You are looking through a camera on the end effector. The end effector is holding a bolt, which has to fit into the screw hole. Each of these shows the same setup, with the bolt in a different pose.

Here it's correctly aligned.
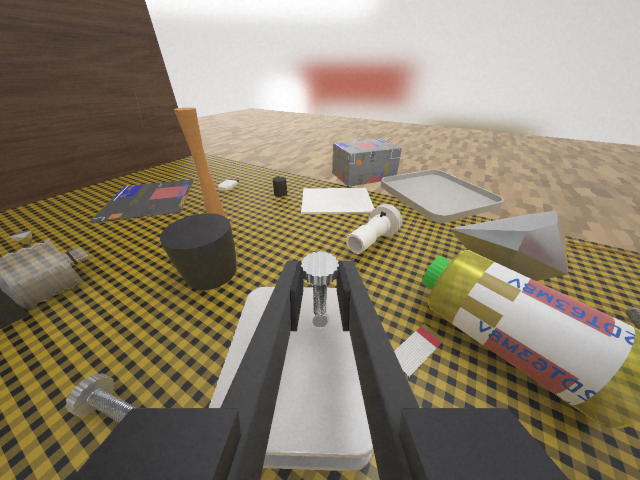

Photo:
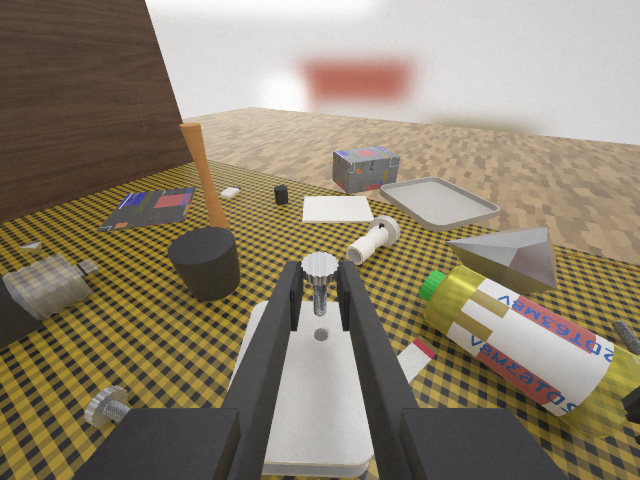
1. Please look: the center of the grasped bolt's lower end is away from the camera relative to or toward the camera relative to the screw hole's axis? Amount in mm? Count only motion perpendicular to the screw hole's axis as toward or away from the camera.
away, 0.3 mm

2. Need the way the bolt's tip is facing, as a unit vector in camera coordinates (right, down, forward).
[0.00, 0.81, 0.59]

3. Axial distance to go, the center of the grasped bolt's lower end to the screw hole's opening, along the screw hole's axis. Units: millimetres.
22.5 mm

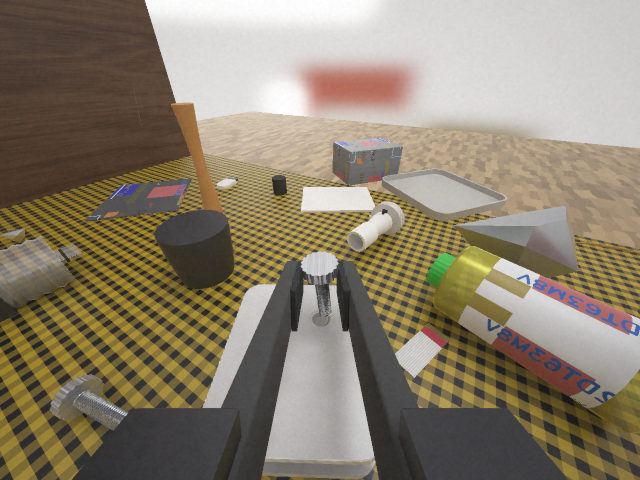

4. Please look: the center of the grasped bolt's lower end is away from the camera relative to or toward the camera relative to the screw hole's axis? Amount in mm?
away, 3.1 mm

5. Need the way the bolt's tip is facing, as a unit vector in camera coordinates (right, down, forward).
[0.09, 0.82, 0.57]

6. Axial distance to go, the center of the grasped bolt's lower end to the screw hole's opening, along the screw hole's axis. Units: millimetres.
1.2 mm

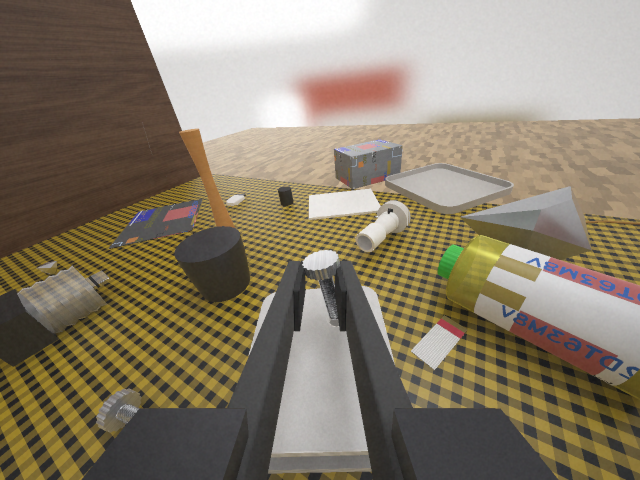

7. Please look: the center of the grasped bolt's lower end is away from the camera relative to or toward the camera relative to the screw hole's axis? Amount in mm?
toward, 3.9 mm

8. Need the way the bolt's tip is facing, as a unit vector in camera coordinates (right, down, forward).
[0.23, 0.87, 0.43]

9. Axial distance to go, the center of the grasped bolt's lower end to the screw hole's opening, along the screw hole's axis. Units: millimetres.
7.7 mm

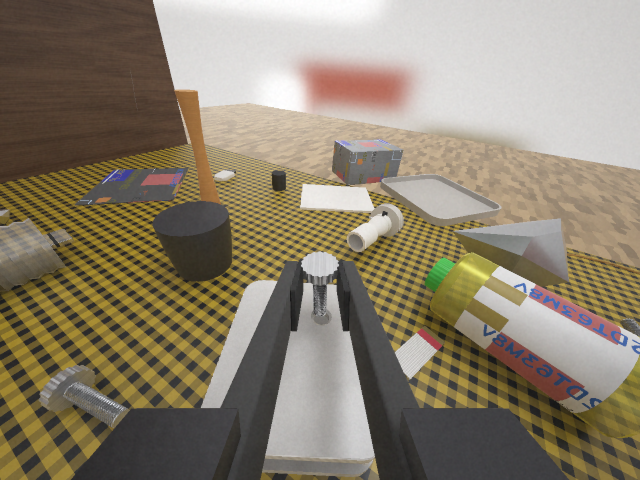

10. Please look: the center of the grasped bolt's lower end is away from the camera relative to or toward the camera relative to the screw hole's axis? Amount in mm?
away, 2.8 mm

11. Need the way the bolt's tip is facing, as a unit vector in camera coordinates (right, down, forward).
[0.00, 0.81, 0.59]

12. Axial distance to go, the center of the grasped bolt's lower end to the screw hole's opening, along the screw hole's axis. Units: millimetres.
0.4 mm

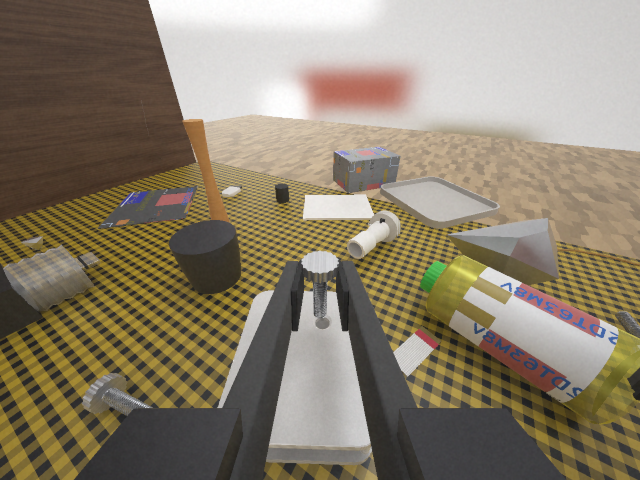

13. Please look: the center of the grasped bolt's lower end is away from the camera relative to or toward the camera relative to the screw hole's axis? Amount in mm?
toward, 6.0 mm

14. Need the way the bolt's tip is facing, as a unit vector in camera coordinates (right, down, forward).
[0.00, 0.85, 0.52]

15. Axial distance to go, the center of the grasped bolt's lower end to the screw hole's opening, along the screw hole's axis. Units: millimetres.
15.6 mm

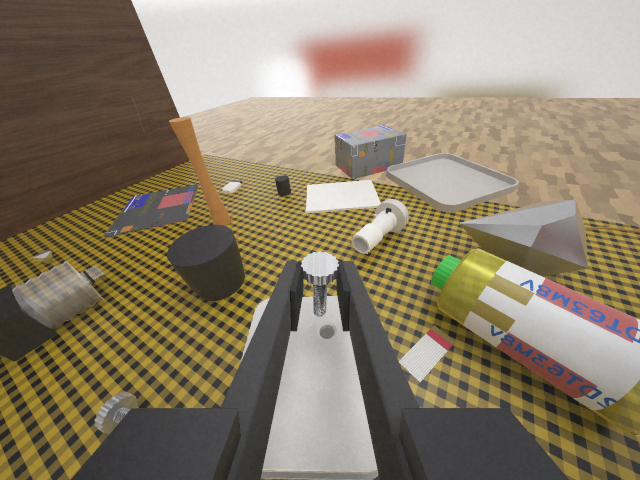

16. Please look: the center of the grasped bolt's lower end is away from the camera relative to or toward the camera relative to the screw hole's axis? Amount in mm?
away, 4.8 mm

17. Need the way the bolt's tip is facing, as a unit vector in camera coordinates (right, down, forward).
[0.00, 0.81, 0.59]

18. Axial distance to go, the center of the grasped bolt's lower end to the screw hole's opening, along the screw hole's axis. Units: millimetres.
13.8 mm

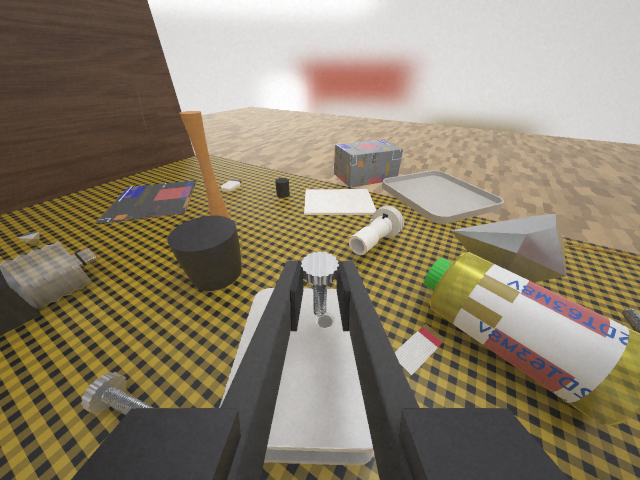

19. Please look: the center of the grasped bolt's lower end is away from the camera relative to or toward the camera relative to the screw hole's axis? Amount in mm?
toward, 2.7 mm

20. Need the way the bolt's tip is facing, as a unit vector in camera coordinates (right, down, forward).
[0.00, 0.81, 0.59]

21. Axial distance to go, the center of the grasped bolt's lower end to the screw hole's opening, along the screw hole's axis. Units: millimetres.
11.8 mm
